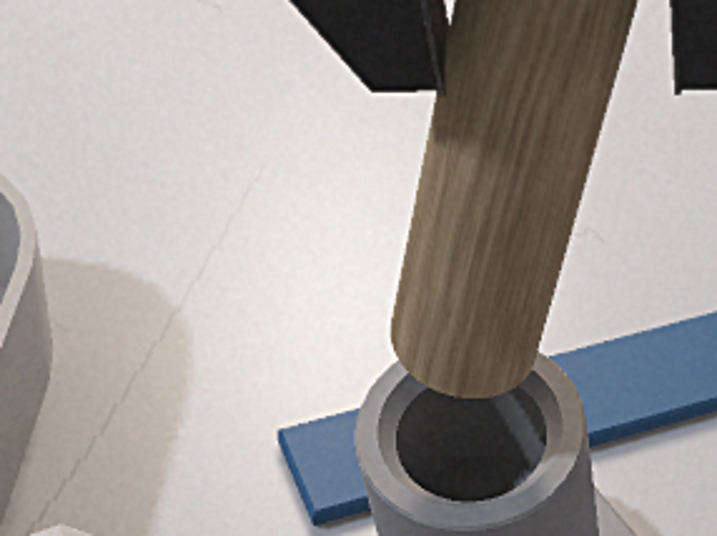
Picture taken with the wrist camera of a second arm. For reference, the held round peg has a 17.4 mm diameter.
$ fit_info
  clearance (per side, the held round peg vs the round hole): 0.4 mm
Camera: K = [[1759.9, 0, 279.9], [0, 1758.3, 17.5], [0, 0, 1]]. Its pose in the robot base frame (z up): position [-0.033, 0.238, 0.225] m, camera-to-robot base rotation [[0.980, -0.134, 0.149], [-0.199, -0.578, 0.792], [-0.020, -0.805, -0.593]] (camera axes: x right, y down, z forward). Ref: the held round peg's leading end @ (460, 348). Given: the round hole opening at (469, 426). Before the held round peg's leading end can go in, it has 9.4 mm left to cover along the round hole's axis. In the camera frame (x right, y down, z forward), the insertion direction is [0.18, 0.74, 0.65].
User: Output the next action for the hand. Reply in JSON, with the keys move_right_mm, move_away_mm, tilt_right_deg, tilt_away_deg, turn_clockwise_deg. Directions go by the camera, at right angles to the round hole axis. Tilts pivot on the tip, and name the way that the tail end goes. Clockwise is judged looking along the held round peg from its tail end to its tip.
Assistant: {"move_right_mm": -0.7, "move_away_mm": -4.3, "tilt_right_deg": -15, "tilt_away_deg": 0, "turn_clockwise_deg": 0}
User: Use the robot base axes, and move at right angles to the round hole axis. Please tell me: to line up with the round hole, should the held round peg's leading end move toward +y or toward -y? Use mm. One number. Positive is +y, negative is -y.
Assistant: -4
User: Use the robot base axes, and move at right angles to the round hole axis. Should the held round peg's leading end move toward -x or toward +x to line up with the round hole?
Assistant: -x
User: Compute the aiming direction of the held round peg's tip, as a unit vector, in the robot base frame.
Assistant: [-0.09, 0.09, -0.99]
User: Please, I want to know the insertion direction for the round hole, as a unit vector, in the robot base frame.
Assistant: [0.17, 0.05, -0.98]
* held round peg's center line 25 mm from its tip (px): (496, 202)
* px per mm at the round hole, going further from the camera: 7.0
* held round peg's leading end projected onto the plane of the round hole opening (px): (469, 395)
